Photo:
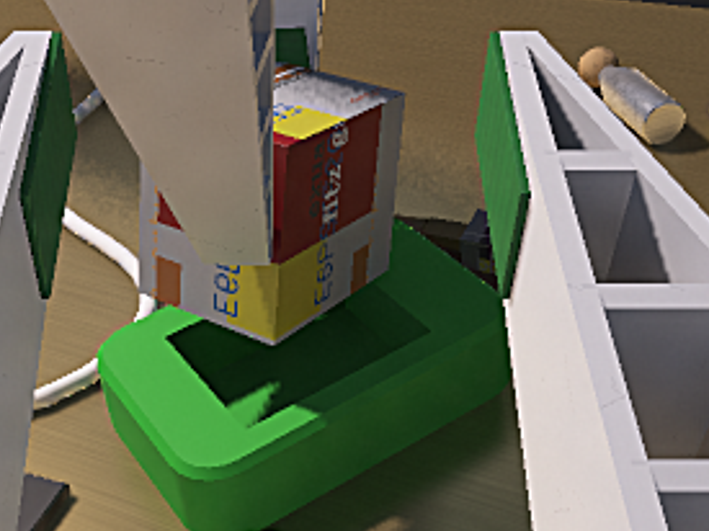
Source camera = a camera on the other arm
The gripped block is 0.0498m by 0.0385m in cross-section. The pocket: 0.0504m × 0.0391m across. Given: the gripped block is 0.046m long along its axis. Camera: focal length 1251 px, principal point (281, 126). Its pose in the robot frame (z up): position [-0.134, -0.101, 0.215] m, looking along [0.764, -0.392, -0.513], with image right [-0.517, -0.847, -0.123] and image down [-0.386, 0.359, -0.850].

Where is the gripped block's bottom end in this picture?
(266, 280)
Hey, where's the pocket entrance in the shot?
(295, 334)
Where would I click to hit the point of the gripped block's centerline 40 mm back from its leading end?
(276, 123)
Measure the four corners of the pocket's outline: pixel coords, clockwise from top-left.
(164, 337), (338, 253), (431, 331), (245, 430)
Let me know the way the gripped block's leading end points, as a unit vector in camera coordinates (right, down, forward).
[-0.06, 0.94, 0.33]
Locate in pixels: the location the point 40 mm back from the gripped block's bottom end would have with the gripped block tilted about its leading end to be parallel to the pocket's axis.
(243, 140)
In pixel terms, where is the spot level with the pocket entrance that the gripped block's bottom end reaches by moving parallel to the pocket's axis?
(271, 309)
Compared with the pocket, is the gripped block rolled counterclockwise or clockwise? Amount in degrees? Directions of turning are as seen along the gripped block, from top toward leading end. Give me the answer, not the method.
Counterclockwise, 24.6 deg
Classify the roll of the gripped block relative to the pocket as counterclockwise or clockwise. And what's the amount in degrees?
Counterclockwise, 24.6 deg
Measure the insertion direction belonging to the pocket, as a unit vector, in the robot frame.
[0.00, 0.00, -1.00]
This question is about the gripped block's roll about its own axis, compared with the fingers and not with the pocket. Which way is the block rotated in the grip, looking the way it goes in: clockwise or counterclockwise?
clockwise
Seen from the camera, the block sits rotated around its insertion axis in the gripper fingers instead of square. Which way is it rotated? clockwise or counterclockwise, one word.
clockwise
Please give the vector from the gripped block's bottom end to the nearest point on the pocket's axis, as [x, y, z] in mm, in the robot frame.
[-11.8, 0.3, 0.0]
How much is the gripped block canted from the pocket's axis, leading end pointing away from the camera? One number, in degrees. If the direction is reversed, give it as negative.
-10.8
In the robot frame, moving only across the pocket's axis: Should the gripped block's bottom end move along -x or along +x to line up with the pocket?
-x
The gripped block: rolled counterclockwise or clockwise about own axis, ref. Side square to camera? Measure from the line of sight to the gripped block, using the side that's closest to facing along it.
Clockwise
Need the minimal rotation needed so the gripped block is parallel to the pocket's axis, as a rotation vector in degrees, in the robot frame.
[-15, -5, 0]
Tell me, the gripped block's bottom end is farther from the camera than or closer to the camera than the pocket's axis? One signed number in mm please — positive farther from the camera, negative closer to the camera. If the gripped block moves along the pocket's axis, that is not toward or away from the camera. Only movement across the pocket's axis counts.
+10.7
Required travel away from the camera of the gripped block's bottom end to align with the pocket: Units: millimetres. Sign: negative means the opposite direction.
-10.7
